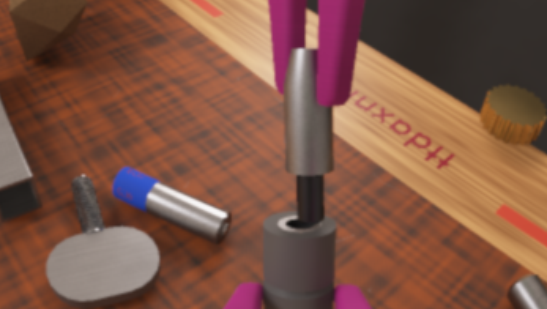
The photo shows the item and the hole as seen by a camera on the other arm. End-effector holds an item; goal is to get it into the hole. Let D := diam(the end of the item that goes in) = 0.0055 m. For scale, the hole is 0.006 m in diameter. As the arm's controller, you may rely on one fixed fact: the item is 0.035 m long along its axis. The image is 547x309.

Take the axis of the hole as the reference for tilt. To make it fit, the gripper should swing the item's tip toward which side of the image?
Left
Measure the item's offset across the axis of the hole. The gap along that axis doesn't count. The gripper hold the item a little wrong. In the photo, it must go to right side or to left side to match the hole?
Left side
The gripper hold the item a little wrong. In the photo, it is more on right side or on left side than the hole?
Right side
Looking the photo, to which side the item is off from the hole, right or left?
Right
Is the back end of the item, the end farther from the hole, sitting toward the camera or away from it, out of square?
Away from it
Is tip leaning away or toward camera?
toward
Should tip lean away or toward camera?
away
